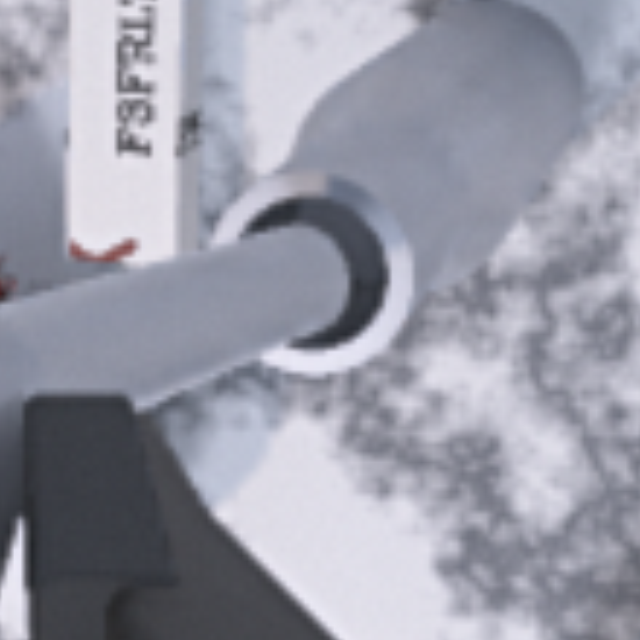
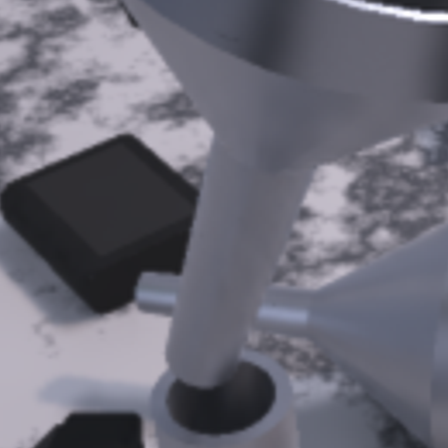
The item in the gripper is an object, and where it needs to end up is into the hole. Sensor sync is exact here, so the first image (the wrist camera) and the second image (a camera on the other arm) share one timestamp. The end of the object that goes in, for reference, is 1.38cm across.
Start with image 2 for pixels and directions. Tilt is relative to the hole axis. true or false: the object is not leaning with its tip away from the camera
false

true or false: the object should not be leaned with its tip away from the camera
true
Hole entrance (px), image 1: (308, 274)
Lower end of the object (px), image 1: (302, 277)
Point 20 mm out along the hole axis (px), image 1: (264, 318)
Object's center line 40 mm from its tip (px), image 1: (51, 367)
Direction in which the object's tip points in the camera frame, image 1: [0.67, -0.23, 0.71]
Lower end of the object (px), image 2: (201, 356)
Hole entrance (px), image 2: (221, 395)
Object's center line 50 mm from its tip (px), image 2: (273, 124)
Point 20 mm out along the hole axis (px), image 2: (205, 296)
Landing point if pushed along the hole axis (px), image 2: (208, 399)
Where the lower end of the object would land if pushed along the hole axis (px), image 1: (320, 259)

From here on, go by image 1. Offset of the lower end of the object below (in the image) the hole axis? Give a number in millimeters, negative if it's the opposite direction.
-1.7
